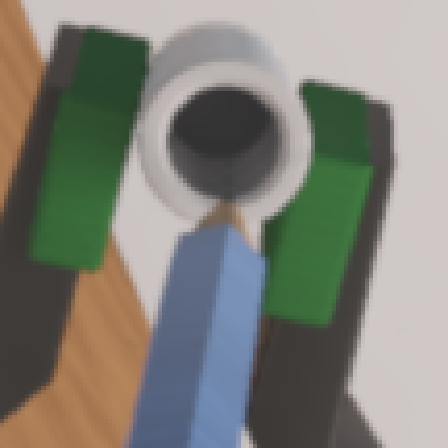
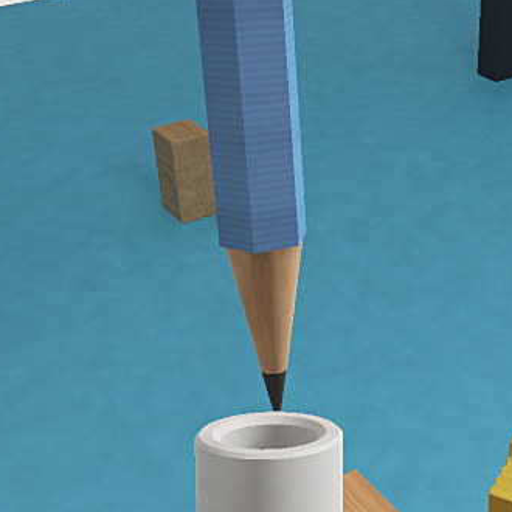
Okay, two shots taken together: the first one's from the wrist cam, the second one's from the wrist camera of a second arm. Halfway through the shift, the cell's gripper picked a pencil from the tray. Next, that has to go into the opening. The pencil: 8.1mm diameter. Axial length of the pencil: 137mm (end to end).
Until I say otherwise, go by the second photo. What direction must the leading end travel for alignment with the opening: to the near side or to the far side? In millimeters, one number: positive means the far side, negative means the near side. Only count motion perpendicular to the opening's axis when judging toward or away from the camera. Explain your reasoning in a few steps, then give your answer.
Leading end at (277, 409), opening at (269, 431)
Gap along the axis ≈ 3.4 mm
Pushed straight in, it lands at (277, 443)
Its miss has a component of 12.4 px to the near side
Scale that way ≈ 3.13 px/mm
Offset = 12.4 / 3.13 = 4.0 mm
So: 4.0

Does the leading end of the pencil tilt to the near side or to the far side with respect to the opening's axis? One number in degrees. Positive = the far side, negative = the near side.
12

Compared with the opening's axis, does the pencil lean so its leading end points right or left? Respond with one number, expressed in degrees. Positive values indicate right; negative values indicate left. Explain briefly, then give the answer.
Leading end at (277, 409)
30 mm back along its center line: (252, 92)
If it were straight, that would be at (275, 88)
The difference has a component of 22.5 px left
At about 11.51 px/mm, that's 22.5 / 11.51 = 2.0 mm
Its rear end leans asin(2.0 / 30) = 4° that way, so its leading end points right
So: 4
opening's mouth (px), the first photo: (224, 143)
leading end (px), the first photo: (229, 196)
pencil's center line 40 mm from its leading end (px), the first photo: (191, 391)
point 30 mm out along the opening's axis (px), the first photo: (231, 195)
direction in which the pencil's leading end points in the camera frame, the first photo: [-0.01, -0.38, 0.93]
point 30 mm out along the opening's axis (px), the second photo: (267, 126)
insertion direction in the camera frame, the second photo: [-0.01, 0.99, 0.14]
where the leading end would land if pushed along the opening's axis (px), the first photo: (228, 190)

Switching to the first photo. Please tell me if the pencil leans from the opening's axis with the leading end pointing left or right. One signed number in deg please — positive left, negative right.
-5

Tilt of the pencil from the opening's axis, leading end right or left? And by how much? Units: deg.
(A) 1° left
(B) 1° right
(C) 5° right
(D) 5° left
C
